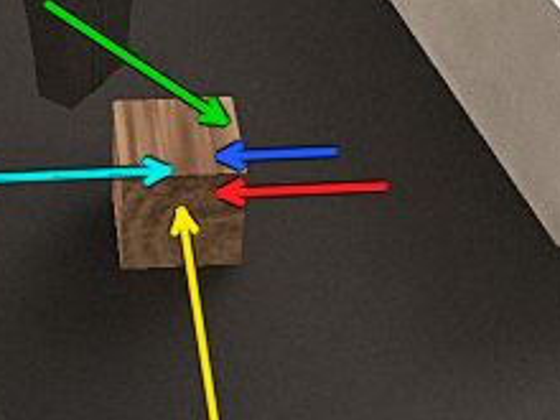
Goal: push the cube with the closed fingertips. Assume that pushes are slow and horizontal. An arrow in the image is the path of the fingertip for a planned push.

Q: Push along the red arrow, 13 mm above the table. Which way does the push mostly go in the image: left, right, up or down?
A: left

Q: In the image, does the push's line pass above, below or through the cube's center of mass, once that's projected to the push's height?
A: Below it

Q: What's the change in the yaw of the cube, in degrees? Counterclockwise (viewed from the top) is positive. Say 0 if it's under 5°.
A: -32
